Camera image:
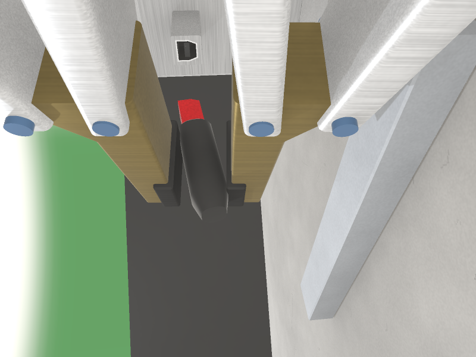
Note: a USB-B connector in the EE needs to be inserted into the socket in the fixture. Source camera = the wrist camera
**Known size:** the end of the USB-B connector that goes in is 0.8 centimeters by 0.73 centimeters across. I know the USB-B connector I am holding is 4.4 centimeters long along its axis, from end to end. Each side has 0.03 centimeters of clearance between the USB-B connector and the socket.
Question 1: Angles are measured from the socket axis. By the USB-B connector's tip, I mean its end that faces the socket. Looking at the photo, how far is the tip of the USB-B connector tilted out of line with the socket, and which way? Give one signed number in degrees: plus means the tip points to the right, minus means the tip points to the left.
-9°

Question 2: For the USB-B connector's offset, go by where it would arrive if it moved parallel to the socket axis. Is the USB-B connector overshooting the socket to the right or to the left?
right

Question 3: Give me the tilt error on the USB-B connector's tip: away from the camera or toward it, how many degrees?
Toward the camera, 6°

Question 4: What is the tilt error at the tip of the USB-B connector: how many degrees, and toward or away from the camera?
6° toward the camera

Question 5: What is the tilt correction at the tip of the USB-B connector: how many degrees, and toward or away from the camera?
6° away from the camera
